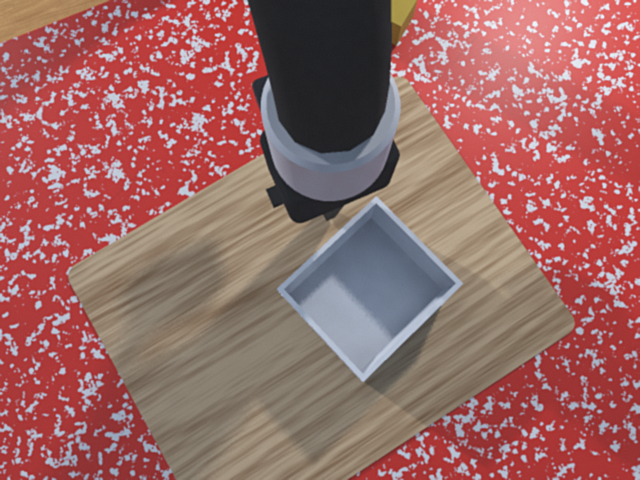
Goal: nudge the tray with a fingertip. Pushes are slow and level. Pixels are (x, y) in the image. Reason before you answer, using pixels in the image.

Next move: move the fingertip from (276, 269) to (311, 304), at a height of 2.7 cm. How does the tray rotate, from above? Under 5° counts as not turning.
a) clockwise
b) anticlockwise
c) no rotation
Center of mass: (366, 290)
Looking along the push, its line passes 4.1 cm right of the center of mass.
Pushing on the right turns it counterclockwise.
Answer: b
